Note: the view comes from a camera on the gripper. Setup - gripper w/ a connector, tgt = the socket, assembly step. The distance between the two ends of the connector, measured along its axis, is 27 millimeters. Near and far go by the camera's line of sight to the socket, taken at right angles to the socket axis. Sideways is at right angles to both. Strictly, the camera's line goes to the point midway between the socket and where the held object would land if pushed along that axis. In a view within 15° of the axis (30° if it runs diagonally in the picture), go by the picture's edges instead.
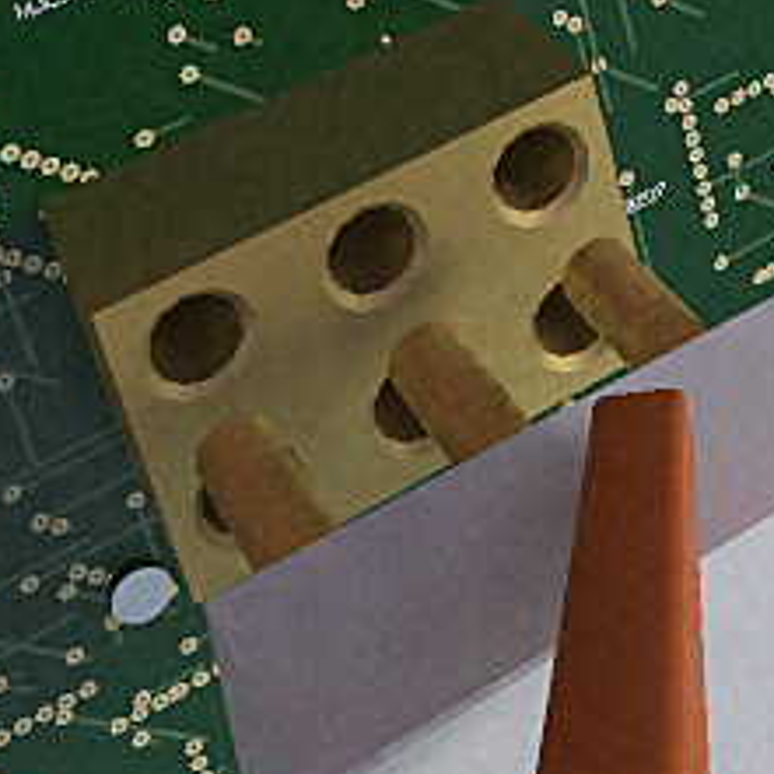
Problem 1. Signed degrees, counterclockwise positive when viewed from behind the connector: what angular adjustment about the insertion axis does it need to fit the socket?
+5
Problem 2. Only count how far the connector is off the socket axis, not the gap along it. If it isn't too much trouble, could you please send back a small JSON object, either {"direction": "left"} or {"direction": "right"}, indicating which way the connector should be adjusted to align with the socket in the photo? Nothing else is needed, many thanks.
{"direction": "right"}
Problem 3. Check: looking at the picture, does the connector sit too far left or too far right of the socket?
Too far left
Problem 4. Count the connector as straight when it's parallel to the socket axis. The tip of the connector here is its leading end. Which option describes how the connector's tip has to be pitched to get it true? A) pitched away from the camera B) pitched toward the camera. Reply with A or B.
A
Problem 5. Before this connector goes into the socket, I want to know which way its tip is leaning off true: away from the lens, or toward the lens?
Toward the lens
